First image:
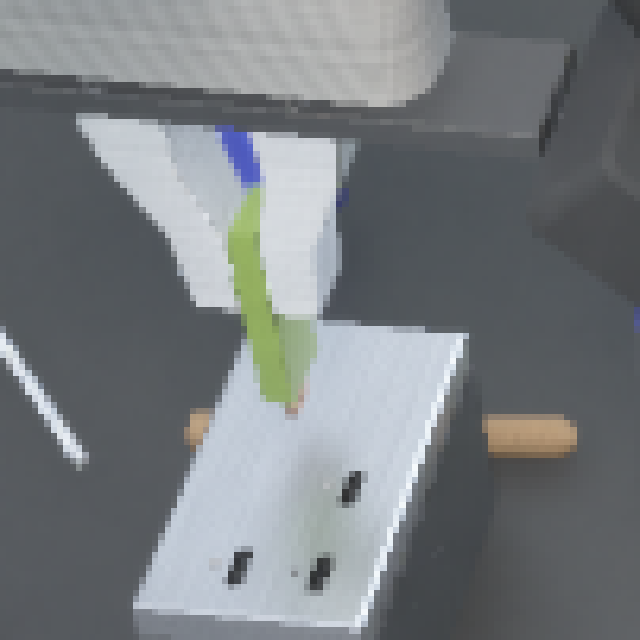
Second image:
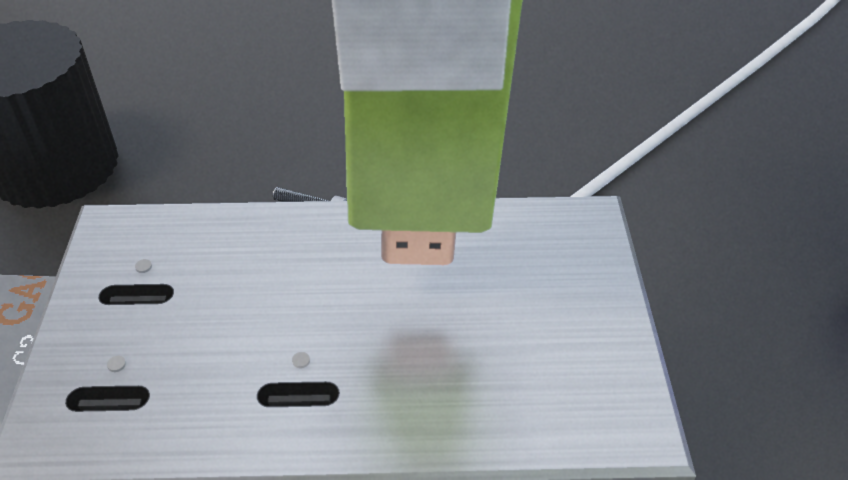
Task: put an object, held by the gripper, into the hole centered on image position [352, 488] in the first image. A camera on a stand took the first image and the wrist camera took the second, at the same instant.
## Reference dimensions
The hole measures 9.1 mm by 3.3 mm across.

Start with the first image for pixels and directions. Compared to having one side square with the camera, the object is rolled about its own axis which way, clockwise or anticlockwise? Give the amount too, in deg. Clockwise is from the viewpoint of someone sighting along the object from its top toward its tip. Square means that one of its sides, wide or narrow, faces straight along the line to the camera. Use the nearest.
Can't tell exactly from this view: probably between 60.0 degrees clockwise and 16.0 degrees clockwise. I'd look again from closer, or from another side.

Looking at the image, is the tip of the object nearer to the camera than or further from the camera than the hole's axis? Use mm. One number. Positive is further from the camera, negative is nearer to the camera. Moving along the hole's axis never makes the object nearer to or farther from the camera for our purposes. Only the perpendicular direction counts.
18

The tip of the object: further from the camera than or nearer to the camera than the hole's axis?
Further

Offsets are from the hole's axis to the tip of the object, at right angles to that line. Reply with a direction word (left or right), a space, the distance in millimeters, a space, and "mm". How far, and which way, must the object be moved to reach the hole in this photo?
right 6 mm

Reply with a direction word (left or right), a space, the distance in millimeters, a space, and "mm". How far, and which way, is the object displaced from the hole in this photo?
left 6 mm

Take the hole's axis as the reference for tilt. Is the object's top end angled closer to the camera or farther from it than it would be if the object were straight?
It's angled farther from the camera.

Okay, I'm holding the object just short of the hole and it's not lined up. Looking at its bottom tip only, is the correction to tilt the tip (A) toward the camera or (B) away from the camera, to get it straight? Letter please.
B

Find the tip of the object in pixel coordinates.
[297, 402]

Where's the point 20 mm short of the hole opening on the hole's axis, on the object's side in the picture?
[336, 416]

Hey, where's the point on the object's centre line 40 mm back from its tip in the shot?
[261, 247]

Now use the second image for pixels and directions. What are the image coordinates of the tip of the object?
[417, 258]

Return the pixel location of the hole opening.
[298, 394]

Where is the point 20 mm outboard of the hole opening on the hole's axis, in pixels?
[275, 271]

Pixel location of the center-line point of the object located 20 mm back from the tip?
[424, 115]

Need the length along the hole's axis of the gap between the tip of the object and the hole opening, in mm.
7 mm

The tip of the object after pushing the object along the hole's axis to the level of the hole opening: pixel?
[417, 299]

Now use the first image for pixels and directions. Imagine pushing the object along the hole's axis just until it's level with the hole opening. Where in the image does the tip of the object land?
[303, 427]
